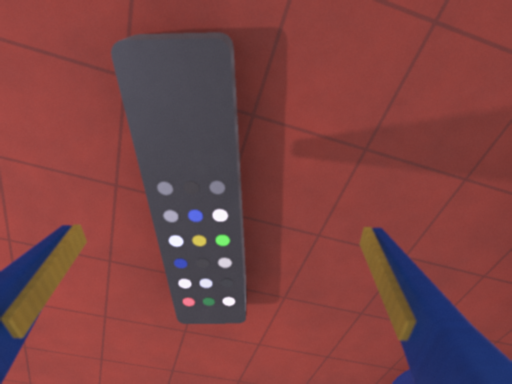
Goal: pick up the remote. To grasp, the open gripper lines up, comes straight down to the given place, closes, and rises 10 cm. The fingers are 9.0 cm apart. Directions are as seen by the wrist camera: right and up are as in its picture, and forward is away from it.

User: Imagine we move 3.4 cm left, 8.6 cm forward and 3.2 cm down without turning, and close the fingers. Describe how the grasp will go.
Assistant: It's held firmly, and lifts cleanly.
